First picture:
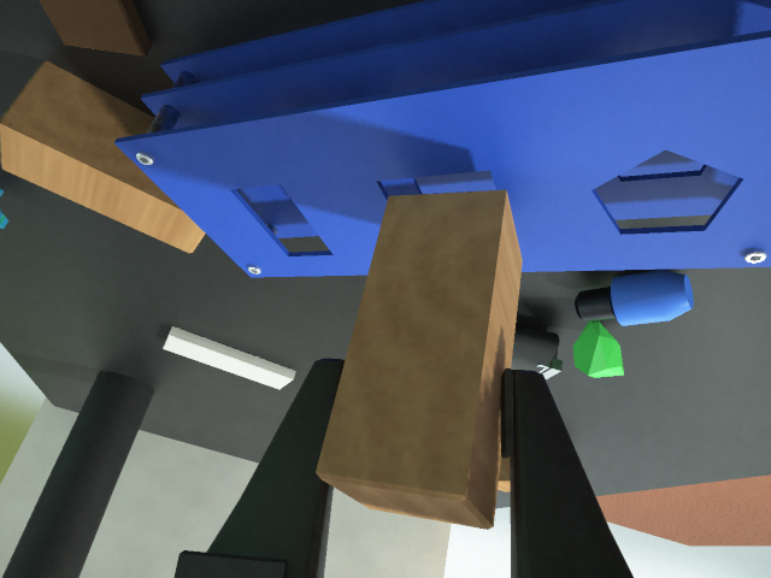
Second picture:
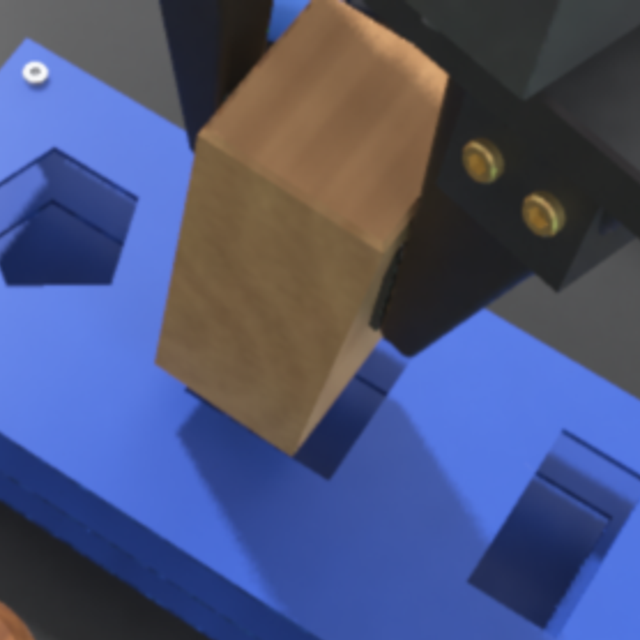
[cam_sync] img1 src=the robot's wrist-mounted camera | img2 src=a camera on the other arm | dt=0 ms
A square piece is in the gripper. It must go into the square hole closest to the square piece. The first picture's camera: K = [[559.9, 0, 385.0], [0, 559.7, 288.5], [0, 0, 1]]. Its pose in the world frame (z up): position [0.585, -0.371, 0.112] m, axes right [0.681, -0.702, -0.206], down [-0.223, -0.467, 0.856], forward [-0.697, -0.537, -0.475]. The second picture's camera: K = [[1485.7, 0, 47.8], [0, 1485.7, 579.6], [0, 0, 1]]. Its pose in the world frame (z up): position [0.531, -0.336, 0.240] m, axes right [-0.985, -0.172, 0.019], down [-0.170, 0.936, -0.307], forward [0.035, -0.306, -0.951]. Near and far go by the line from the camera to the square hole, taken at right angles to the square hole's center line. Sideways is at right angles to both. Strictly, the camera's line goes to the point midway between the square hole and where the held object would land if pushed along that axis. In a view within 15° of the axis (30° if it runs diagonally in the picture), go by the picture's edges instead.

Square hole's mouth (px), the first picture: [446, 213]
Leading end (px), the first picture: [458, 227]
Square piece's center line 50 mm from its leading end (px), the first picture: [418, 449]
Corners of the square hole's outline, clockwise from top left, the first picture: [376, 181], [490, 170], [512, 243], [412, 247]
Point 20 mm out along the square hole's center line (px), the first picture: [433, 285]
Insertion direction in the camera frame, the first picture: [0.21, -0.86, 0.47]
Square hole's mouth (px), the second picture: [300, 371]
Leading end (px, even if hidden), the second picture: [268, 351]
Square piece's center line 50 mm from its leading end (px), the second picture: [335, 162]
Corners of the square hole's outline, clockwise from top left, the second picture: [273, 267], [416, 353], [329, 481], [183, 390]
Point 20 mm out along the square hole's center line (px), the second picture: [325, 310]
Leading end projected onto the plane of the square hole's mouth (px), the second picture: [261, 372]
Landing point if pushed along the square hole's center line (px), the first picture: [463, 202]
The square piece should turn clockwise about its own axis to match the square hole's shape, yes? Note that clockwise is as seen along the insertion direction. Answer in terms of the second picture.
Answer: No
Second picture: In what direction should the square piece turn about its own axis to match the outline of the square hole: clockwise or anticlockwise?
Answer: Anticlockwise
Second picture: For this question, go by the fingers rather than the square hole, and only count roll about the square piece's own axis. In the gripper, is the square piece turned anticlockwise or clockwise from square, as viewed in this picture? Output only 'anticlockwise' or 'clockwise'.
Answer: anticlockwise
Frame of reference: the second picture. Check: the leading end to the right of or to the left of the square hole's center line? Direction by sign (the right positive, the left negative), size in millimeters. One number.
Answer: -5.7
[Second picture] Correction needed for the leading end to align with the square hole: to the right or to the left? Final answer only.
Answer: Right
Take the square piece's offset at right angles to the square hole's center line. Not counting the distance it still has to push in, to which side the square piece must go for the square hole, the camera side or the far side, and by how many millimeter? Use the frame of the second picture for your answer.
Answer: To the far side, 2.5 mm.
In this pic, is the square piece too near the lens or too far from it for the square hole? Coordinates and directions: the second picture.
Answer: Too near
